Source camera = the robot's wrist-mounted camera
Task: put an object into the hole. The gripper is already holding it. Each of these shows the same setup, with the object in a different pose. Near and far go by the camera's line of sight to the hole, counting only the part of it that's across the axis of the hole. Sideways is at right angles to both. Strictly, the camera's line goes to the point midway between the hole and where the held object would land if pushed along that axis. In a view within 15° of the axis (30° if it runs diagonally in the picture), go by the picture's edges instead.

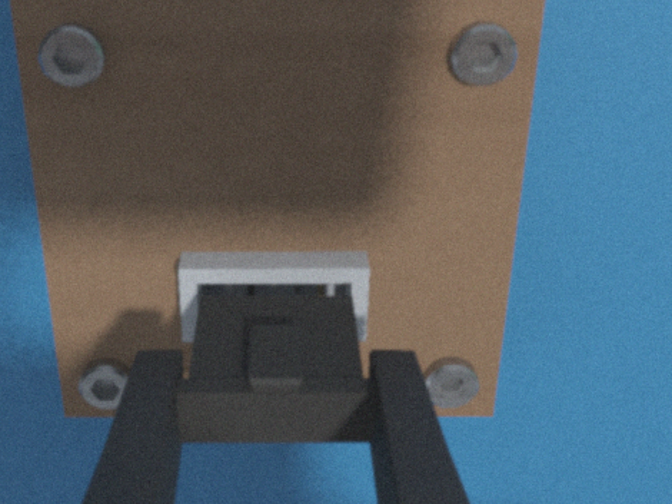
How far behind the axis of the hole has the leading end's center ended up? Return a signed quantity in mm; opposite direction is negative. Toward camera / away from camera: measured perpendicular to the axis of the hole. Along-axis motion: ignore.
-0.1
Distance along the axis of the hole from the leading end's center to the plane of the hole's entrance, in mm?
1.7 mm

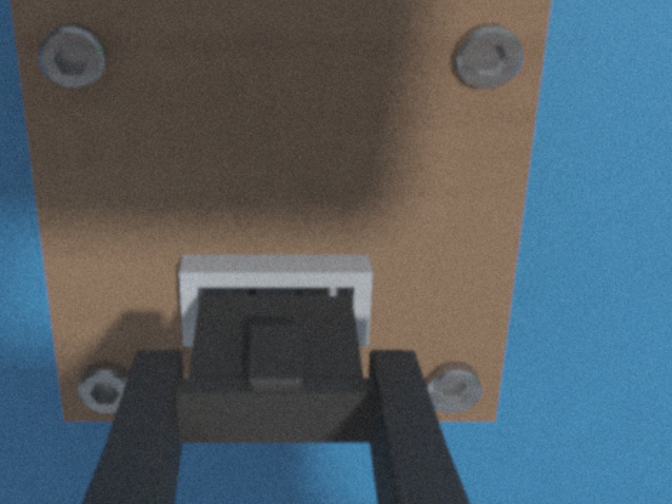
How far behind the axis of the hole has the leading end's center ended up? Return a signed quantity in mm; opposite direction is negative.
0.0
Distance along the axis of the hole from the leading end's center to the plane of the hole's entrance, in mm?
0.8 mm

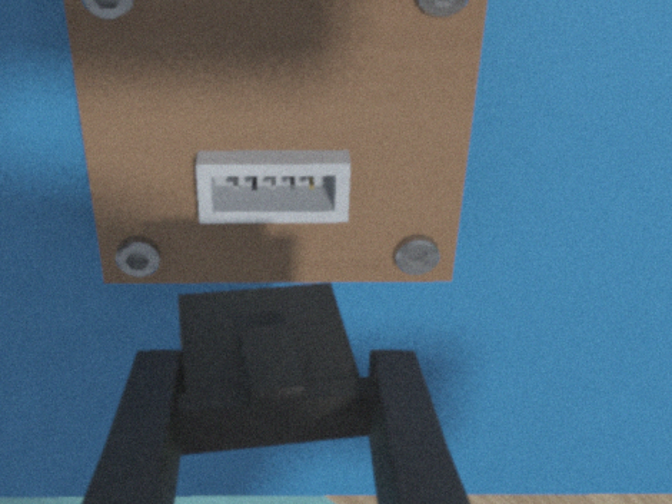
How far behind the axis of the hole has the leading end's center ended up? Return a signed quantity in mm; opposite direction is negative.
-4.2
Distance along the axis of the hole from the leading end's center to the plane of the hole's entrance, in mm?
26.3 mm

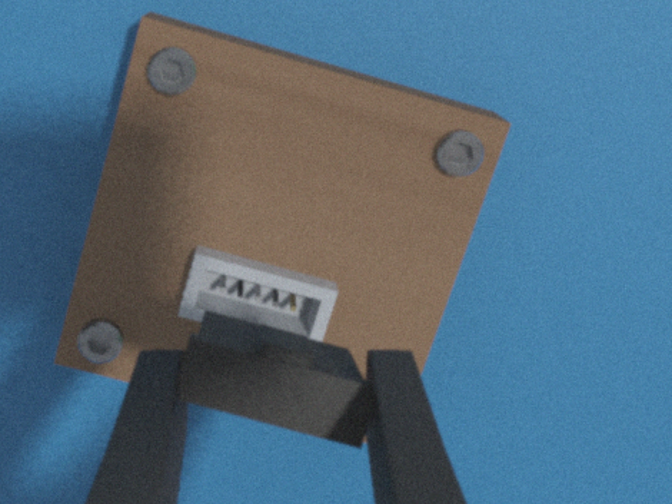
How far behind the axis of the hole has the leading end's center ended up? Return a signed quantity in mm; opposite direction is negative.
-5.2
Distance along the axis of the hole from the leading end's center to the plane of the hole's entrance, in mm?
25.3 mm

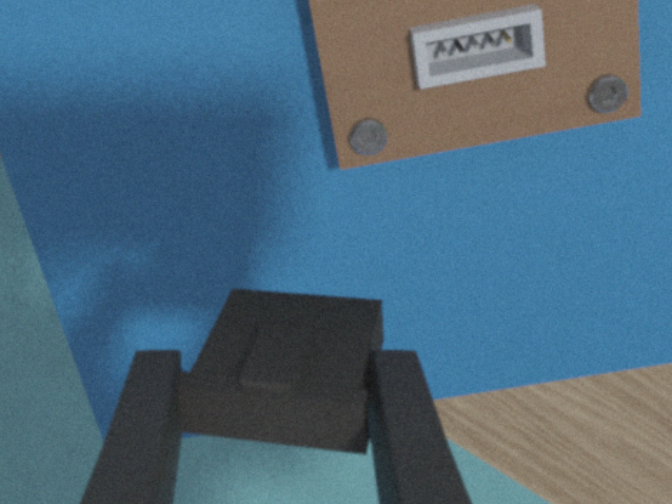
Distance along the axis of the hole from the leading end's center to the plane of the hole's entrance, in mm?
55.7 mm

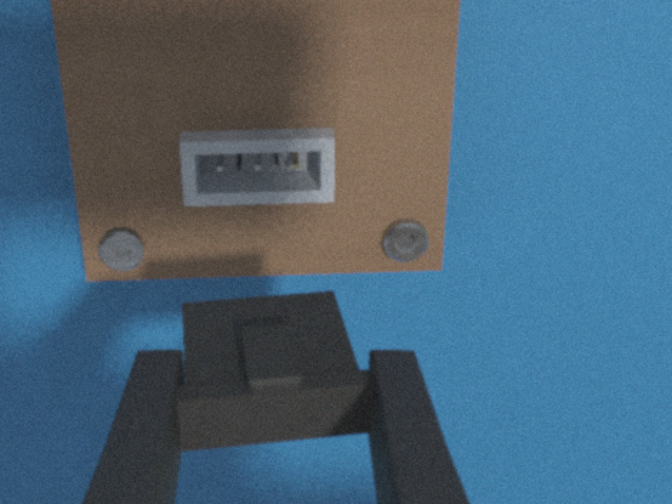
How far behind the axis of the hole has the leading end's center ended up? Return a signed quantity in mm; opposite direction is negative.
3.5
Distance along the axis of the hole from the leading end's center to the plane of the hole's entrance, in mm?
26.8 mm

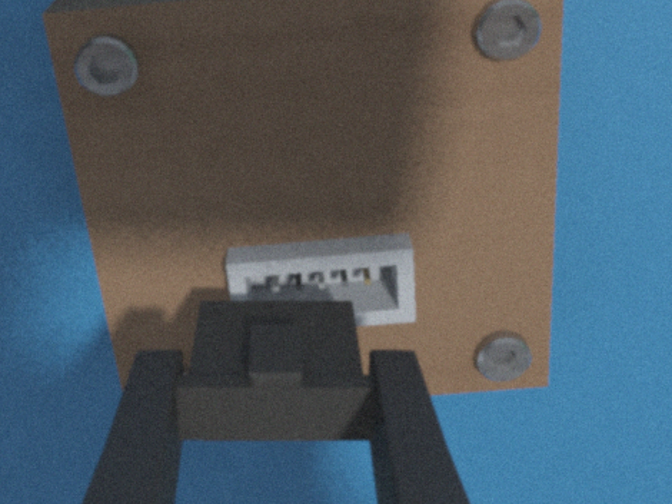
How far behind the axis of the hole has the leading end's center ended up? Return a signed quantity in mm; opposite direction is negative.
0.5
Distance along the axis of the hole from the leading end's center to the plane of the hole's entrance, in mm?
3.8 mm

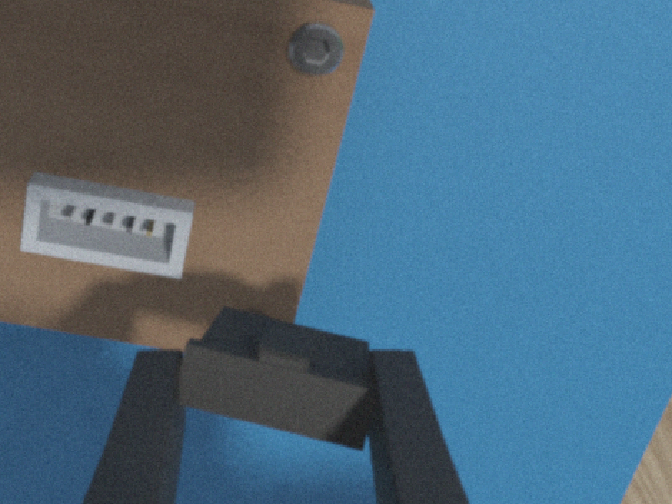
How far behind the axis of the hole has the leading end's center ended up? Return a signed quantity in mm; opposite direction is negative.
0.4
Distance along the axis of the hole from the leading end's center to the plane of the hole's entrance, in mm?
17.3 mm
